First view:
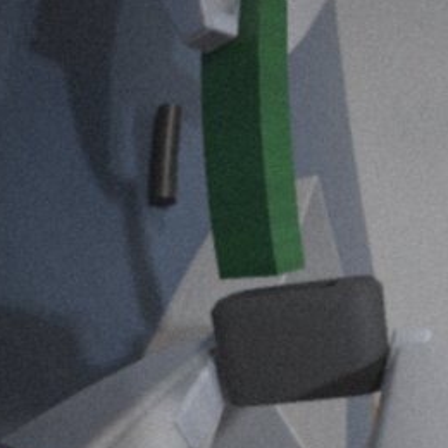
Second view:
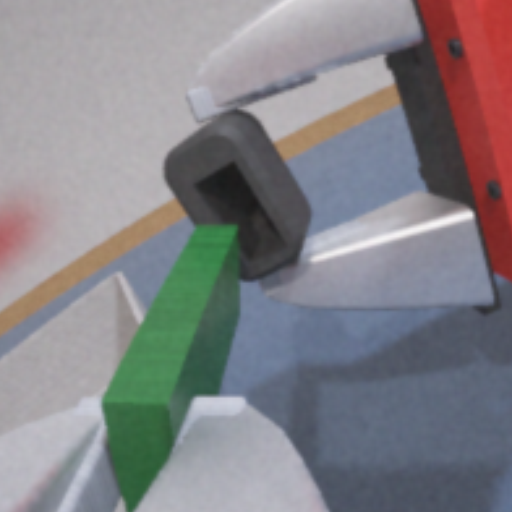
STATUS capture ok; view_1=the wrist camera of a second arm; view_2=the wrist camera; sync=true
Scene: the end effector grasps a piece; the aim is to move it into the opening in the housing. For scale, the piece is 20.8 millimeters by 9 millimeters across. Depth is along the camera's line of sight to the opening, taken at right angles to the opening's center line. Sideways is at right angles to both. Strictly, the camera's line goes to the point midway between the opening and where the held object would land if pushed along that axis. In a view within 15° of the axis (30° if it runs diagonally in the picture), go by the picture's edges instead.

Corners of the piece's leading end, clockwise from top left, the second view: (196, 226), (237, 226), (240, 313), (201, 312)
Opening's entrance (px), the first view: (284, 288)
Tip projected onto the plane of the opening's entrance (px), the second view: (221, 265)
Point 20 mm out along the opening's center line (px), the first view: (273, 191)

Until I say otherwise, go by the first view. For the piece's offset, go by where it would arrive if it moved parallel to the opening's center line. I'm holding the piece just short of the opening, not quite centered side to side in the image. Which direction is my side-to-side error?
Leftward.

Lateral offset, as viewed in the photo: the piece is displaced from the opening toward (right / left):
Left

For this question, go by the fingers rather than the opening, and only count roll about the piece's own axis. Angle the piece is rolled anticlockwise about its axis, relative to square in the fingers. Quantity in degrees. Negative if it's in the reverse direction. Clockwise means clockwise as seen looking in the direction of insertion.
-5

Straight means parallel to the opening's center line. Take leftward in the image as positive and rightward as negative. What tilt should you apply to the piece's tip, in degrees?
2°

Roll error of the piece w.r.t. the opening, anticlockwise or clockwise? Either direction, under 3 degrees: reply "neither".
Clockwise
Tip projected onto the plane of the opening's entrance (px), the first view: (262, 286)

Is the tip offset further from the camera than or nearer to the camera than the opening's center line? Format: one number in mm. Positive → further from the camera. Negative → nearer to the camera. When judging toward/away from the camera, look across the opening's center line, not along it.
11.8

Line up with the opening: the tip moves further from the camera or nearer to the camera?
Nearer
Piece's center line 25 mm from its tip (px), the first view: (246, 165)
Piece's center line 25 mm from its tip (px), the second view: (197, 324)
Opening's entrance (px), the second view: (240, 215)

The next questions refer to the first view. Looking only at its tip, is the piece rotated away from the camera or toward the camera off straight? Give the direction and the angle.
Away from the camera, 3°
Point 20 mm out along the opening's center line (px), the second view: (220, 250)
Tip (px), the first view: (260, 273)
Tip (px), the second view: (219, 270)
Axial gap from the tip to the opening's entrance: 3.0 mm
